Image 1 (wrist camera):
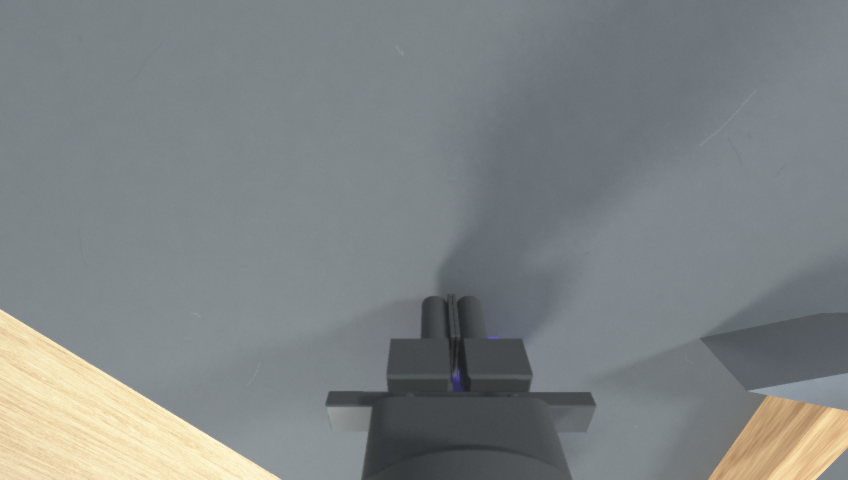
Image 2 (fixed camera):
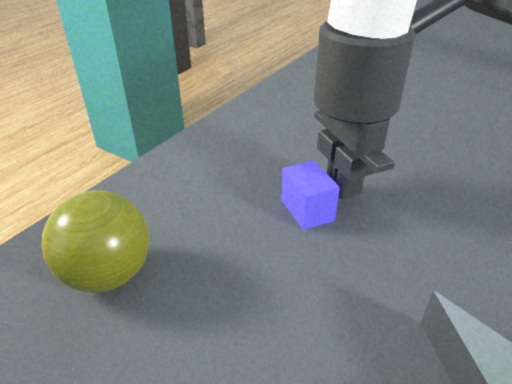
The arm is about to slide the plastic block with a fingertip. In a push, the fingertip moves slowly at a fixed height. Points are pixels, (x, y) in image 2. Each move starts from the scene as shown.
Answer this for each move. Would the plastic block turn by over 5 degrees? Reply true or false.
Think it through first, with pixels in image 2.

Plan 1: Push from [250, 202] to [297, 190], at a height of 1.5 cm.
Center of mass: [308, 194]
Looking along the push, its line passes 1.0 cm left of the center of mass.
Pushing on the left turns it clockwise.
Answer: true

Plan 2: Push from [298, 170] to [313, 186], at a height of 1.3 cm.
Center of mass: [308, 194]
Looking along the push, its line passes 1.1 cm left of the center of mass.
Pushing on the left turns it clockwise.
Answer: true
